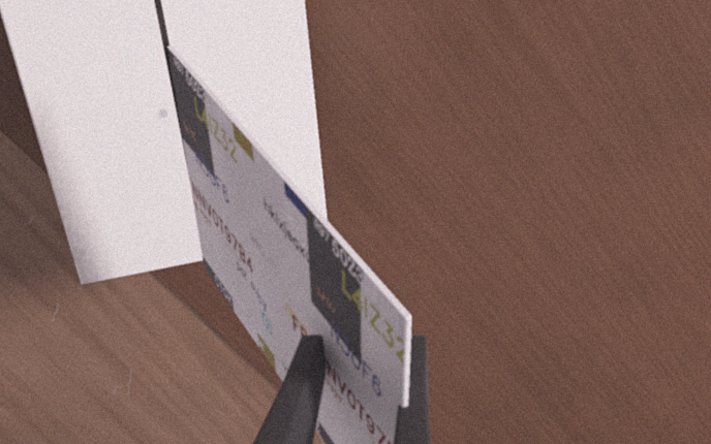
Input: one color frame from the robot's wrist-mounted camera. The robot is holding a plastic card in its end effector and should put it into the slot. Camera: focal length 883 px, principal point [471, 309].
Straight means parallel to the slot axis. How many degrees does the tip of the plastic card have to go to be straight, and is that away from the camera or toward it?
11°, away from the camera
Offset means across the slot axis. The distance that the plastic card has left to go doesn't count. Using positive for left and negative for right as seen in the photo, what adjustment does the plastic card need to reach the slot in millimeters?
-2.4 mm
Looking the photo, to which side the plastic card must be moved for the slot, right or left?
Right
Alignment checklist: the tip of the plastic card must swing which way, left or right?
right
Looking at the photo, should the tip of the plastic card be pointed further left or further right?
It should be pointed further right.
